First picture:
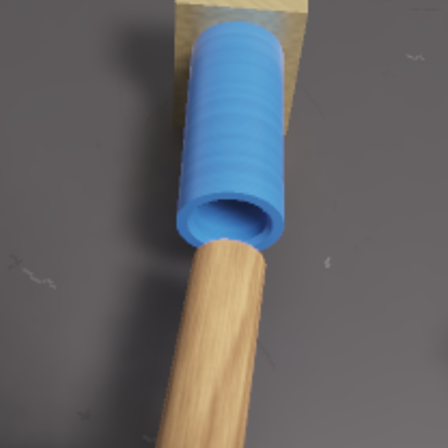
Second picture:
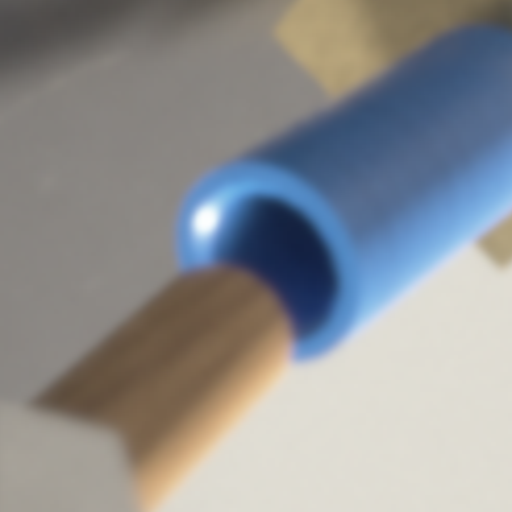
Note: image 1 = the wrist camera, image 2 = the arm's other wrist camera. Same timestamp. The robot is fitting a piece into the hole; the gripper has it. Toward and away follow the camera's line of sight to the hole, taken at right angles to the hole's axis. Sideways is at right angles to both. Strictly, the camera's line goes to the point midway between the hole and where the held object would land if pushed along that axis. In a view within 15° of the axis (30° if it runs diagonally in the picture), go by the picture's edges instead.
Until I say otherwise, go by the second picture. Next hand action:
Tilt the piece's tail end 5° toward the top of the picture and 6° to the far side, pivoting on its leading end. Shift the piece 1.7 mm toward the top of the picture. Then push it straight in.
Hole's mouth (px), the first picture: (230, 225)
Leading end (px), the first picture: (229, 263)
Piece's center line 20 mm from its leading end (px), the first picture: (204, 418)
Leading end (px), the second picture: (224, 331)
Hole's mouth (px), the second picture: (266, 264)
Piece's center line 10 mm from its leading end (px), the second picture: (142, 408)
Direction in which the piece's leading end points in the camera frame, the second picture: [0.43, -0.34, 0.84]
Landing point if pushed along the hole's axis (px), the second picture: (285, 286)
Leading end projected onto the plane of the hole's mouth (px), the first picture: (231, 216)
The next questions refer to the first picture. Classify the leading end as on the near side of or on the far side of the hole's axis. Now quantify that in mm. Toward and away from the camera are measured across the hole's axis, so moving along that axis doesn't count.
Near side, 1.8 mm
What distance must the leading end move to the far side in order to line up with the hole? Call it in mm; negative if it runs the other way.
1.8
